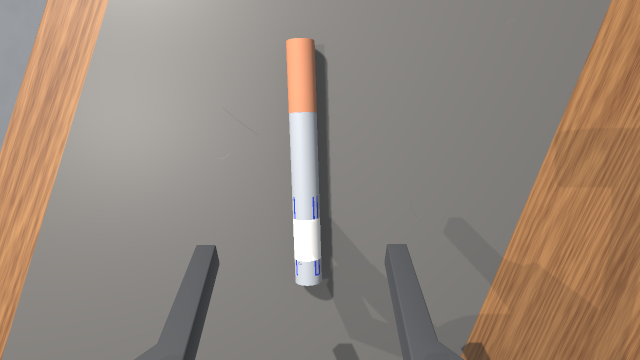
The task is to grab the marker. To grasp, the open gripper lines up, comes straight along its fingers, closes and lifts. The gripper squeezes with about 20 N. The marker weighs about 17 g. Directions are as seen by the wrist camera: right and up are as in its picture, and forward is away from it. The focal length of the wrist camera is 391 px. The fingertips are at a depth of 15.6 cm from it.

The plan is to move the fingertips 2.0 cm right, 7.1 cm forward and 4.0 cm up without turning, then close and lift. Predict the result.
It's held firmly, and lifts cleanly.

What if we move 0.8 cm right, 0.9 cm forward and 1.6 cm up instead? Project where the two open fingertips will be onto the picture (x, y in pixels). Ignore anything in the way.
[241, 212] and [399, 211]

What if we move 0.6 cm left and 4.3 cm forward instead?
[227, 238] and [359, 237]

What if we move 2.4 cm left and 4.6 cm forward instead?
[194, 237] and [324, 236]

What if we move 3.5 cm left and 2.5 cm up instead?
[129, 192] and [297, 191]

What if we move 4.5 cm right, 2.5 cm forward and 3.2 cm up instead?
[328, 175] and [472, 174]

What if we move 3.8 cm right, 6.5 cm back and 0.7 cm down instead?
[306, 339] and [592, 336]

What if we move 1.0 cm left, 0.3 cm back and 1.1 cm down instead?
[190, 285] and [362, 283]

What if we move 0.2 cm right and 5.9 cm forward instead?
[250, 234] and [371, 233]
